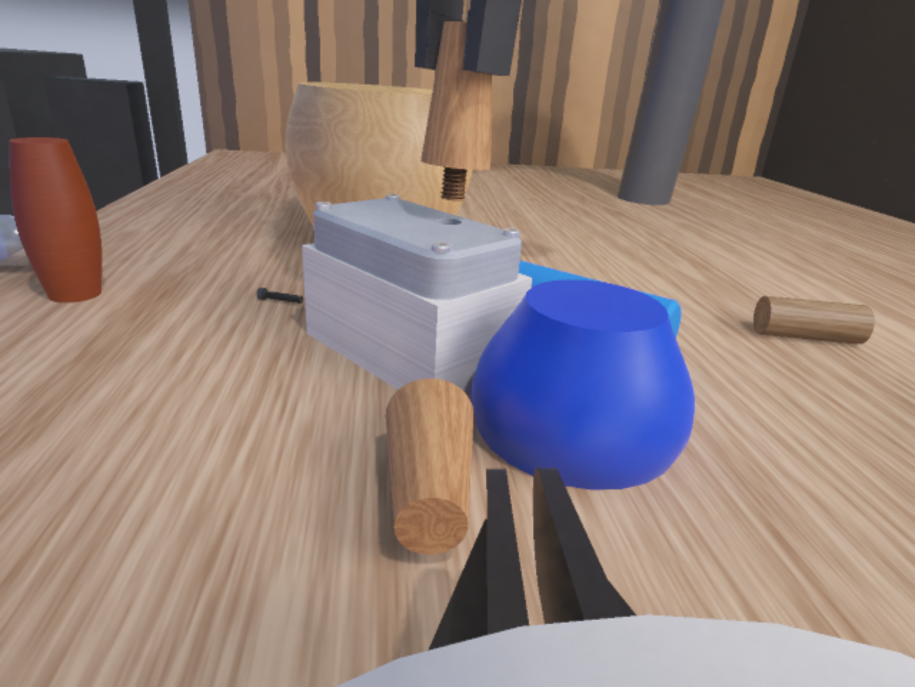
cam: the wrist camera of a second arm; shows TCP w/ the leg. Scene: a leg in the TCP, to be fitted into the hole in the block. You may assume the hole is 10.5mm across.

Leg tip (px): x=452, y=198
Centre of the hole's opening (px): x=448, y=221
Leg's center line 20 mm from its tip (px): x=457, y=145
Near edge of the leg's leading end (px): x=452, y=200
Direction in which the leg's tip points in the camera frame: [-0.10, 0.92, 0.38]

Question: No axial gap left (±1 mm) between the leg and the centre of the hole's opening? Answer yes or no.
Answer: No
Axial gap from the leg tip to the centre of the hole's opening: 8.0 mm

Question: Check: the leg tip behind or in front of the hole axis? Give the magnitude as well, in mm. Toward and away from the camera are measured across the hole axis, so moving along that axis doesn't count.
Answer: Hard to tell from this view: probably between 2.0 mm in front and 9.0 mm behind. A closer look or another angle would help.

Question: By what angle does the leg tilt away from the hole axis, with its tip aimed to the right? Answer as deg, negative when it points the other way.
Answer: -2

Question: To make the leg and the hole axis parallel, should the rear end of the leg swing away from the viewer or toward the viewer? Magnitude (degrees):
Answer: 3° toward
